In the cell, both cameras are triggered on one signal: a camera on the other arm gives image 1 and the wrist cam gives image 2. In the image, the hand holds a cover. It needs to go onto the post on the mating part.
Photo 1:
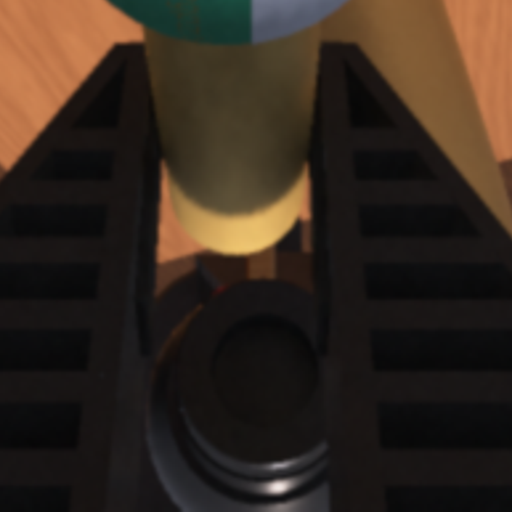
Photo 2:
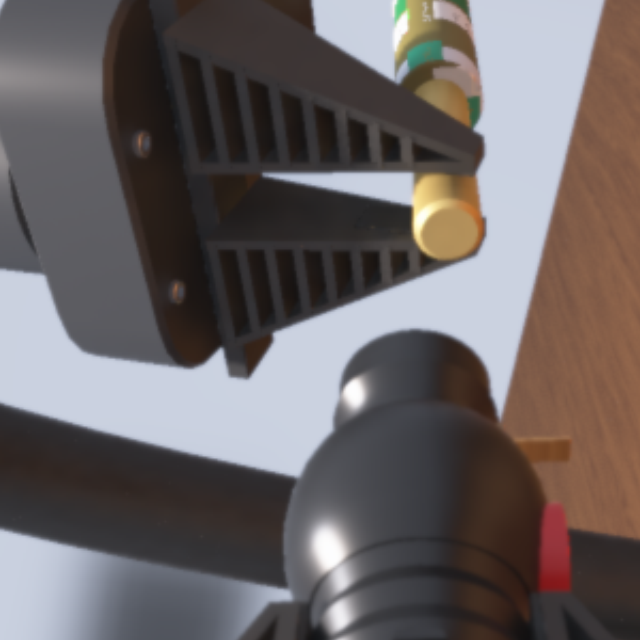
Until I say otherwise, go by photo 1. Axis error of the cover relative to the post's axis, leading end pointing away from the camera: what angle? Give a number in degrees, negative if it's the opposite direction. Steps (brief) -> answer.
Leading end at [264, 369]
50 mm back along its center line: [262, 431]
If it were straight, that would be at [262, 431]
The difference has a component of 0.0 px towards the camera
At about 6.76 px/mm, that's 0.0 / 6.76 = 0.0 mm
Its rear end leans asin(0.0 / 50) = 0° that way
Answer: 0
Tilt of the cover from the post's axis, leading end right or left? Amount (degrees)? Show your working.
Leading end at [264, 369]
50 mm back along its center line: [262, 431]
If it were straight, that would be at [262, 431]
The difference has a component of 0.0 px right
At about 6.18 px/mm, that's 0.0 / 6.18 = 0.0 mm
Its rear end leans asin(0.0 / 50) = 0° that way
Answer: 0 degrees
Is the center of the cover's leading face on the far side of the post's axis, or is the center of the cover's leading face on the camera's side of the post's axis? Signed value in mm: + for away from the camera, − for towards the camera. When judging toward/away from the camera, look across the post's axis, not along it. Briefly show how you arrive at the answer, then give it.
Photo 1: leading end at [264, 369], post at [236, 188]
Photo 2: leading end at [415, 389], post at [449, 233]
Let g be the gap along the axis, d the offset away from photo 1's camera, and s the offset to the right in photo 1
s ≈ 3.2 mm
In photo 1 it looks 22.8 mm out along the axis: 0.3 g - 0.95 d + 0.04 s = 22.8
In photo 2 it looks 23.4 mm out along the axis: 0.5 g + 0.02 d - 0.86 s = 23.4
Solving: g = 52.6 mm, d = -7.3 mm
Answer: -7.3
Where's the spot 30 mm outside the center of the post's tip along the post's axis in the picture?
[239, 267]
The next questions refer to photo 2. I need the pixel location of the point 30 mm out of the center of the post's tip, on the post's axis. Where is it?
[456, 321]
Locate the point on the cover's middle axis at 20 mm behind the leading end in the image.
[417, 478]
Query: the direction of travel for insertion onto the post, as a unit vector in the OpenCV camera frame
[-0.02, -0.63, 0.78]
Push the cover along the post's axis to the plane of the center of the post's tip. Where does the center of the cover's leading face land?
[411, 220]
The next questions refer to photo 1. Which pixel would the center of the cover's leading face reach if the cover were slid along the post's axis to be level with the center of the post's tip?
[269, 261]
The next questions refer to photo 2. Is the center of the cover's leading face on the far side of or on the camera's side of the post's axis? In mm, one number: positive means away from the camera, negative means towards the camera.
-3.2
